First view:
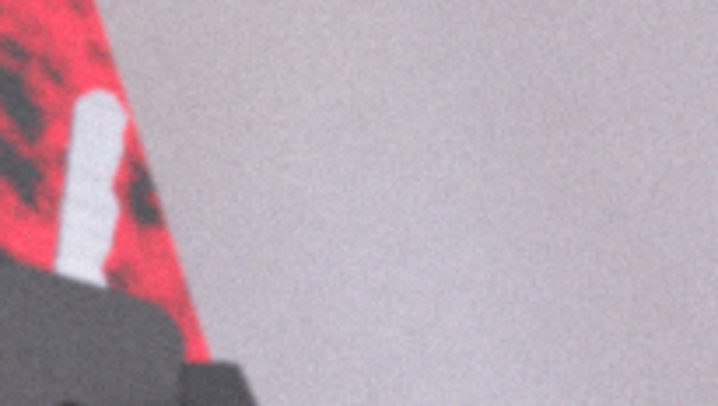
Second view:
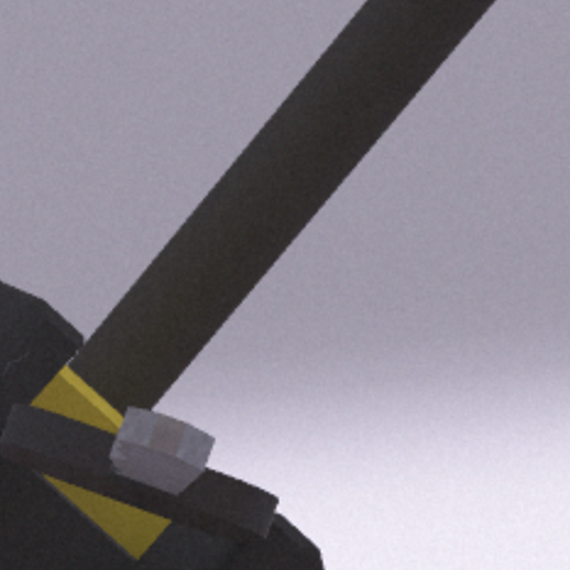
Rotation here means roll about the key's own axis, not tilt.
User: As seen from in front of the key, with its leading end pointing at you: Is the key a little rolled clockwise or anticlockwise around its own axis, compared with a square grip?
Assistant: Anticlockwise
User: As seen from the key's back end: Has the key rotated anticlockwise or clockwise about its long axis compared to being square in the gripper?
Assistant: Clockwise
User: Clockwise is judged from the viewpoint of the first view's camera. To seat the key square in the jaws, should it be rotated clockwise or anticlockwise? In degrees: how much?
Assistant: Anticlockwise, 21.8 deg
